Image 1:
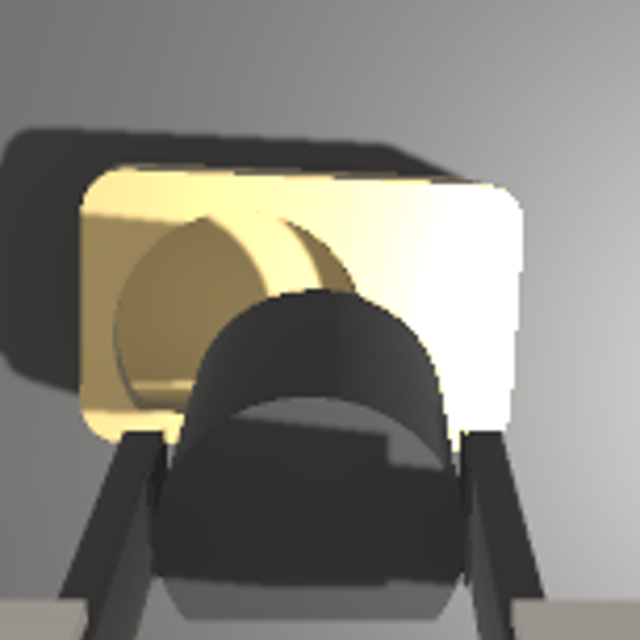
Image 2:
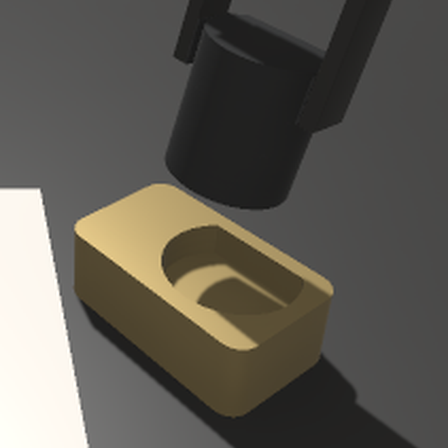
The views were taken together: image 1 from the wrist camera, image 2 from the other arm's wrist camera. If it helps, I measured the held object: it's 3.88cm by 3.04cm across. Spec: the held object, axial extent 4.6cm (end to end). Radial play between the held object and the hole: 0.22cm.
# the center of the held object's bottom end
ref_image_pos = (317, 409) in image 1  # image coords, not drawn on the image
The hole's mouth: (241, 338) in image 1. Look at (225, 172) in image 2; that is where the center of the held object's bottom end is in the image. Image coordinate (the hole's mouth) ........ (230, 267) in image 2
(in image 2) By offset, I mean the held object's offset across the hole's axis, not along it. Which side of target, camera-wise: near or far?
Far.

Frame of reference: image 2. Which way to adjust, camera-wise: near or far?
Near.

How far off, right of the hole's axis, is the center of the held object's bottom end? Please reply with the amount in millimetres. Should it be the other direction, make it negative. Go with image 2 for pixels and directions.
-5

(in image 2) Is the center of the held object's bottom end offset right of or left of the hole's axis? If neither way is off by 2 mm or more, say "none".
left

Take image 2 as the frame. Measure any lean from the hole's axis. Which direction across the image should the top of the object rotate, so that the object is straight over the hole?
Left

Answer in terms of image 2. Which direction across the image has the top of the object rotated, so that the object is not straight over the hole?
Right

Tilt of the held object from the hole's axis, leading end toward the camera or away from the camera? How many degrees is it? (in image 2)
toward, 4°

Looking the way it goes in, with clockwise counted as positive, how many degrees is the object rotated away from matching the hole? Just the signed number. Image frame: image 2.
-3
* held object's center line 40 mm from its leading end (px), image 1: (311, 521)
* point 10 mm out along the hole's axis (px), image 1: (243, 348)
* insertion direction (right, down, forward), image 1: [-0.11, -0.22, 0.97]
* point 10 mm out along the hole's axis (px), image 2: (234, 242)
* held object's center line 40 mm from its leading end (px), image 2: (265, 60)
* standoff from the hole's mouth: 28 mm
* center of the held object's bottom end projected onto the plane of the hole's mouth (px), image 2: (217, 242)
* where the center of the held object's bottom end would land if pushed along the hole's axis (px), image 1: (303, 376)
